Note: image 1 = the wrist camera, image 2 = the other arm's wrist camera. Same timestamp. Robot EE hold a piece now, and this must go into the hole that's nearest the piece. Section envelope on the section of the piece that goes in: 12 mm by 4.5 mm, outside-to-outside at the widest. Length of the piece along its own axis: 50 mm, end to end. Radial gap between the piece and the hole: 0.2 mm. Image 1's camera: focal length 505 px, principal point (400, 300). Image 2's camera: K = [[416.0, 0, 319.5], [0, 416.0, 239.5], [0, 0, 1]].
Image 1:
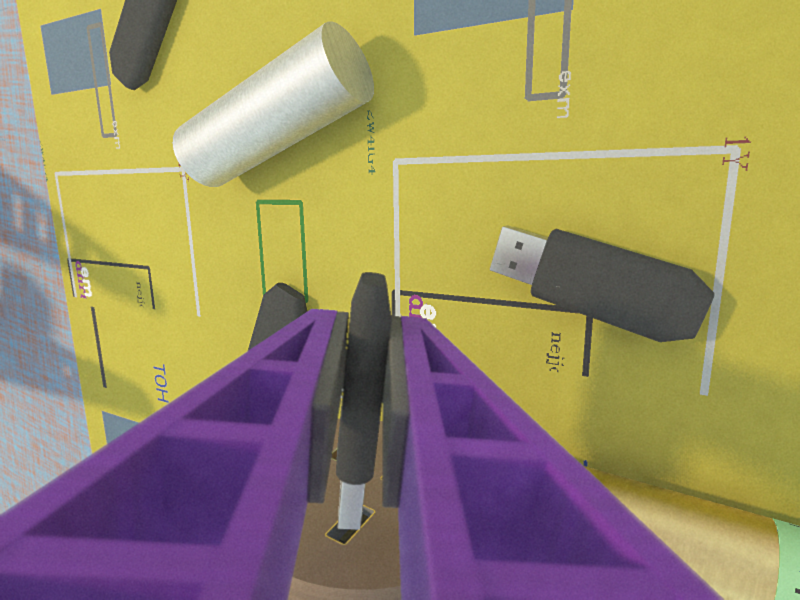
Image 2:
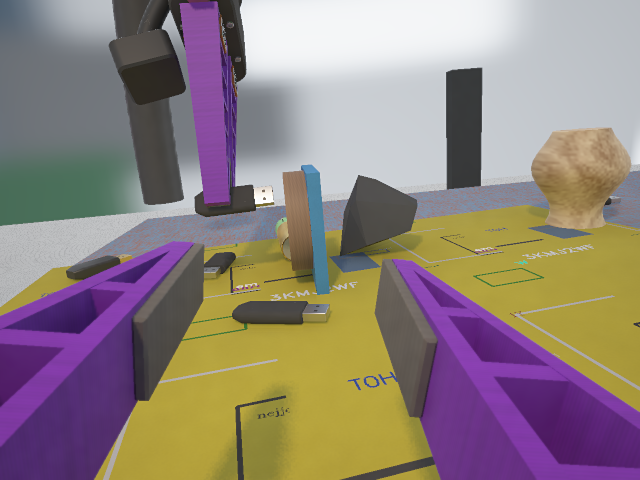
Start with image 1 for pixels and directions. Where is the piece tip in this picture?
(349, 509)

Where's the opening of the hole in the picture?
(351, 522)

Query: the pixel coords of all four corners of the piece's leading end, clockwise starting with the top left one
(339, 491), (359, 492), (360, 530), (337, 529)

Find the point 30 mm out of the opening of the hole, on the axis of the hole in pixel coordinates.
(361, 401)

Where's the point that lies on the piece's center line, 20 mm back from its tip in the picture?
(358, 423)

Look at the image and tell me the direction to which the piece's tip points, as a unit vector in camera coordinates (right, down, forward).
[-0.12, 0.96, 0.26]

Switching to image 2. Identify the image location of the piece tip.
(273, 195)

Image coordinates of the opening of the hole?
(285, 201)

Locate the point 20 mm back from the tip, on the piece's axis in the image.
(242, 199)

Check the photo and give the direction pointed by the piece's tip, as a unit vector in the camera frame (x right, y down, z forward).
[0.99, -0.13, 0.06]

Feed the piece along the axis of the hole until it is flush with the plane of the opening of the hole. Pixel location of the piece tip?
(284, 194)

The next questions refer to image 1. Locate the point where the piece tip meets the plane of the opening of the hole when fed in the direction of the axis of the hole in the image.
(346, 538)

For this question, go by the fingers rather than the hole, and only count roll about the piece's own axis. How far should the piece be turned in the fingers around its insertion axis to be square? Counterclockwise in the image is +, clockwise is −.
-3°

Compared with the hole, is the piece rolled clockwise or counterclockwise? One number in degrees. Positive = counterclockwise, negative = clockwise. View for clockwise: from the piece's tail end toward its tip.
33

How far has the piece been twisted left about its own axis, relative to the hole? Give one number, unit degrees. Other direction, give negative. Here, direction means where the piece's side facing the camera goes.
-33

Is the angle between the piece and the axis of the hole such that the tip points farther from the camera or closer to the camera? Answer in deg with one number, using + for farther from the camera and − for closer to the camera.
-1

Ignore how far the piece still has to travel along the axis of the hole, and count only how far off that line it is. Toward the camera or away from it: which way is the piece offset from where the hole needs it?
Toward

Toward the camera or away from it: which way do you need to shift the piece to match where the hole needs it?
Away

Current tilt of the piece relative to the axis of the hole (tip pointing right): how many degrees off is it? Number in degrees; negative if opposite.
-1
